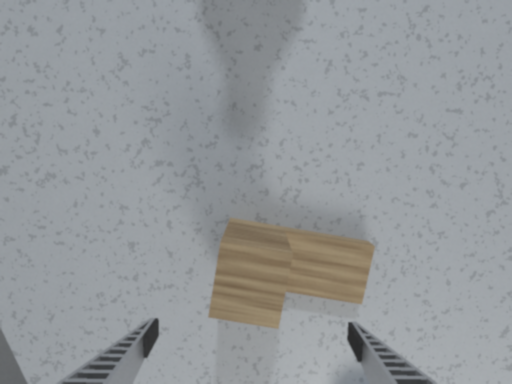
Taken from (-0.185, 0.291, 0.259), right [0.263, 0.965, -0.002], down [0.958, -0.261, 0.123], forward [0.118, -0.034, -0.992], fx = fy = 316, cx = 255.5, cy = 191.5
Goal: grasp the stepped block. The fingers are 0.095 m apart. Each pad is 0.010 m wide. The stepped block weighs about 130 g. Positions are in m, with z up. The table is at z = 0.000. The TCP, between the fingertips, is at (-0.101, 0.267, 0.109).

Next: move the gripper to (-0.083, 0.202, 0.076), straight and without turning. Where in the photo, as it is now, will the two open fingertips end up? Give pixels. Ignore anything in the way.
(84, 349) and (237, 352)

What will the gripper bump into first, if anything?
Nothing
